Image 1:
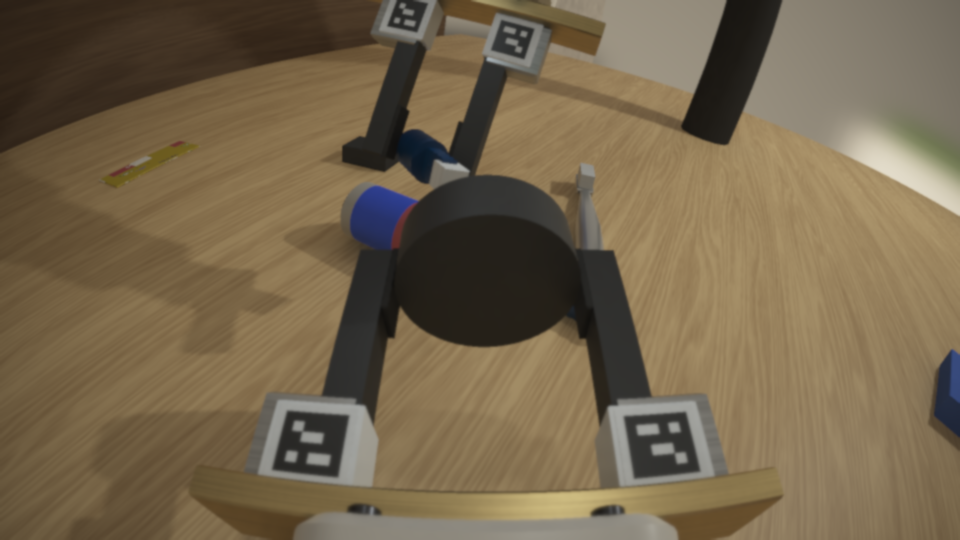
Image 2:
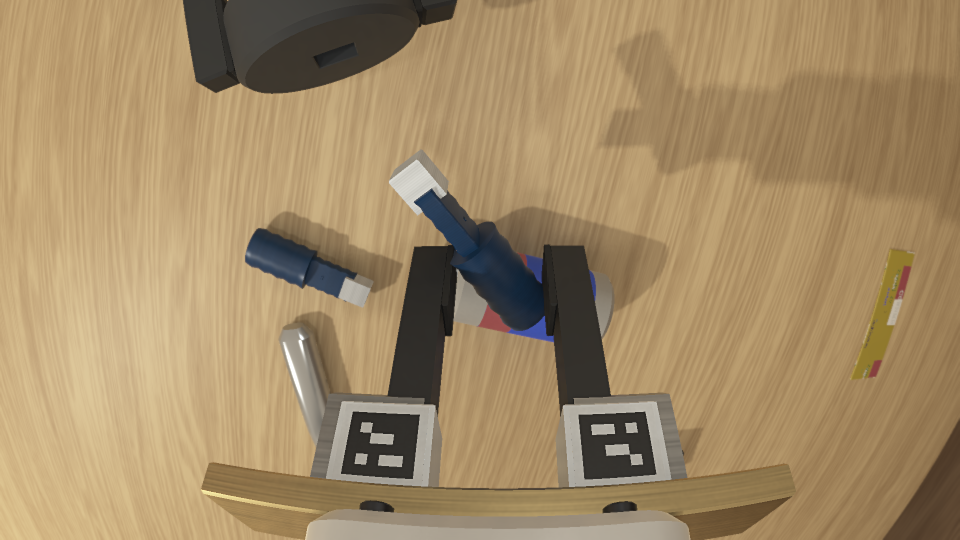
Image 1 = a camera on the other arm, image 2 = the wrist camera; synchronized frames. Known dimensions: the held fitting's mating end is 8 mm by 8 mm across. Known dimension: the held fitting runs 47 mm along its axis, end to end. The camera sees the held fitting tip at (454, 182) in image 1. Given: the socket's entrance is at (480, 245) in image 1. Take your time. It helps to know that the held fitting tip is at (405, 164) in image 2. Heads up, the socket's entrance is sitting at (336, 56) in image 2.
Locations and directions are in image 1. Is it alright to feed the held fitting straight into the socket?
Not yet. Swing the held fitting's rear end 22° to the right and 14° toward the viewer, pivoting on its leading end. Roll it 18° clockwise, as seen from its rear end. Shift the held fitting 7.0 mm to the right. Then guide it straight in.
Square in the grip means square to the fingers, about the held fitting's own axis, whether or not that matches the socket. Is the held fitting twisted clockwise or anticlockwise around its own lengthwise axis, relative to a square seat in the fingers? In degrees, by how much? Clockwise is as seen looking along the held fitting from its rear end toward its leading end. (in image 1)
3° clockwise
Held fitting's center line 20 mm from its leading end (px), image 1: (433, 165)
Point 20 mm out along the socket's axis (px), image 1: (479, 198)
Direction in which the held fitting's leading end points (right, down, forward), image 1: [0.39, 0.45, -0.80]
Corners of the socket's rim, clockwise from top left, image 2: (312, 57), (353, 42), (358, 55), (320, 68)
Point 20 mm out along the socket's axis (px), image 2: (362, 139)
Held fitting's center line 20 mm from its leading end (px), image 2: (462, 231)
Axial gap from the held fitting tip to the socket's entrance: 28.3 mm
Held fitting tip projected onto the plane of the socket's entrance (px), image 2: (366, 45)
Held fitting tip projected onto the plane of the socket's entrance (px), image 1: (452, 245)
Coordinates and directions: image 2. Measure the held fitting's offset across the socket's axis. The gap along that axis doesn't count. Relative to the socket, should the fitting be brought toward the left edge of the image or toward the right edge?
It should be brought toward the left edge.
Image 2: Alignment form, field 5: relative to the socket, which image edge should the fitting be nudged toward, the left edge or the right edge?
Left edge
